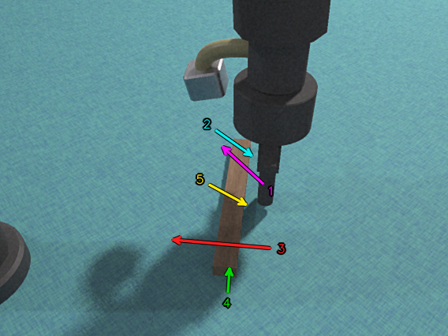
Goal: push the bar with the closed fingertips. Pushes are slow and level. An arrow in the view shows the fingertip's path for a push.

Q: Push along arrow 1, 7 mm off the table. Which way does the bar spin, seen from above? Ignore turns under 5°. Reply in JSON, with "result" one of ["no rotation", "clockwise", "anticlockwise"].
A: {"result": "anticlockwise"}
